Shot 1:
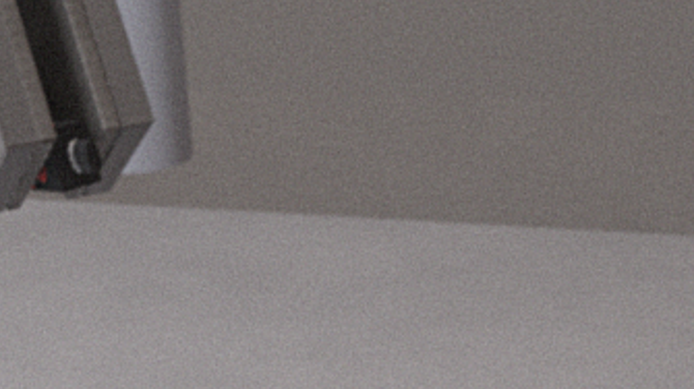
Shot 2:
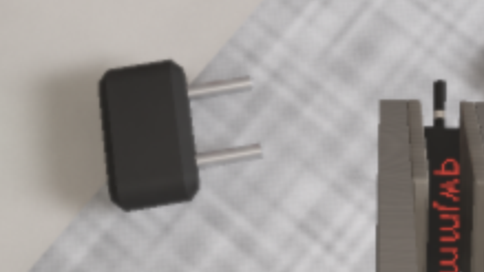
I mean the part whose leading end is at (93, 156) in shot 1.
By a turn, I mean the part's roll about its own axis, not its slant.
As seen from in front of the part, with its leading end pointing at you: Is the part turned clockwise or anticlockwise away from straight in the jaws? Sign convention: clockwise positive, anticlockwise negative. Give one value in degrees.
-6
